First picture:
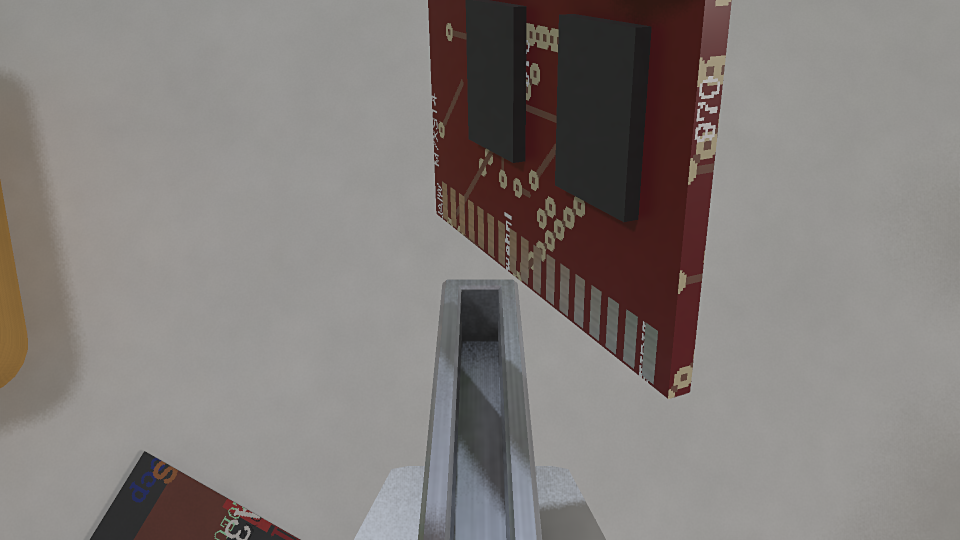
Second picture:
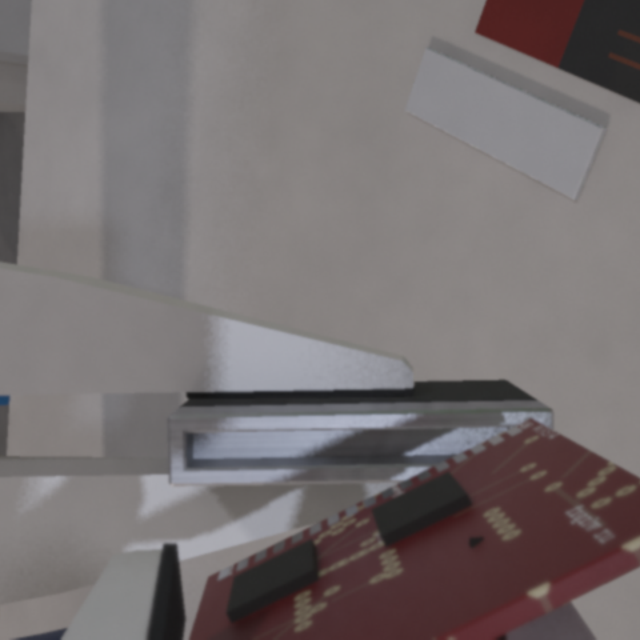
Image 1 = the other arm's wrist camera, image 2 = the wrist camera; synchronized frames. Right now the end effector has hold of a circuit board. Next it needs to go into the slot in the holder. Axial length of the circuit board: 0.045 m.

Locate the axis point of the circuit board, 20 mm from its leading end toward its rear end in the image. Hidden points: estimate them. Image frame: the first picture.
(535, 16)
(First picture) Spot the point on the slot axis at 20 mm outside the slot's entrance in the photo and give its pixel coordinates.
(479, 159)
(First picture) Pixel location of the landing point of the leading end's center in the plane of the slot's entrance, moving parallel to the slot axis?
(529, 386)
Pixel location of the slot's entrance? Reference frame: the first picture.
(479, 393)
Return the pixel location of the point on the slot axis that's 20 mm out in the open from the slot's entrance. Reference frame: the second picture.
(365, 484)
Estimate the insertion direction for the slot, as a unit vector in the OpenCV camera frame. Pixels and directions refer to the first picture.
[0.00, 0.90, 0.43]
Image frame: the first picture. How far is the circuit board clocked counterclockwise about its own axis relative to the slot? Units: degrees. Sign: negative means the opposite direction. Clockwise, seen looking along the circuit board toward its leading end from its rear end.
25
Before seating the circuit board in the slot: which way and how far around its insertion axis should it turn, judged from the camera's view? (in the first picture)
clockwise 25°
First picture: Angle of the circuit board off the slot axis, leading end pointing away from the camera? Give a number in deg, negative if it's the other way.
-2
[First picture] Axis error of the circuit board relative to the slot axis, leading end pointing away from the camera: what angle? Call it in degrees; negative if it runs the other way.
-2
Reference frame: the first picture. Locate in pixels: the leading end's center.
(532, 283)
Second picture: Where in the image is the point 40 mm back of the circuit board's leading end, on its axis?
(419, 632)
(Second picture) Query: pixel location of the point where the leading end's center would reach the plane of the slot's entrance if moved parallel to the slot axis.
(370, 484)
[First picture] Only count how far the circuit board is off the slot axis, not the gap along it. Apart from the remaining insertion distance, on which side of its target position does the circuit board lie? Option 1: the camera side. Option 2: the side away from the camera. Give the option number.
2
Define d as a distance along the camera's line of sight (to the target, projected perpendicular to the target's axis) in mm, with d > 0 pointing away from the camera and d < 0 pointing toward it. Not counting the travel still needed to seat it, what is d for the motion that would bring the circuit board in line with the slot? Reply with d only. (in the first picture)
-1.2
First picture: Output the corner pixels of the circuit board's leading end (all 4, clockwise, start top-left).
(436, 215), (451, 213), (689, 395), (667, 401)
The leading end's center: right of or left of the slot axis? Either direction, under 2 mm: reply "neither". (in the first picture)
Right
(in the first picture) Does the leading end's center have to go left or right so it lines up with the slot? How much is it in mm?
Left, 4.1 mm
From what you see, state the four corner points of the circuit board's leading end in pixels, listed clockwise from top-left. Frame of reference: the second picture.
(208, 576), (531, 417), (537, 431), (215, 590)
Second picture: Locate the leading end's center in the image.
(373, 503)
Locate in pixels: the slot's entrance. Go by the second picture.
(360, 447)
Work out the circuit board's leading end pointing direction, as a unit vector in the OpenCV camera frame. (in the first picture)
[0.02, 0.92, 0.40]
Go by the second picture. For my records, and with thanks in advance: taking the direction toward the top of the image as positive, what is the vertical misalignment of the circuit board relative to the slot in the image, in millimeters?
-4.1 mm
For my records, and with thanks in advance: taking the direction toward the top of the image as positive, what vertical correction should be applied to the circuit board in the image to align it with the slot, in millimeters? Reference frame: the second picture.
+4.1 mm
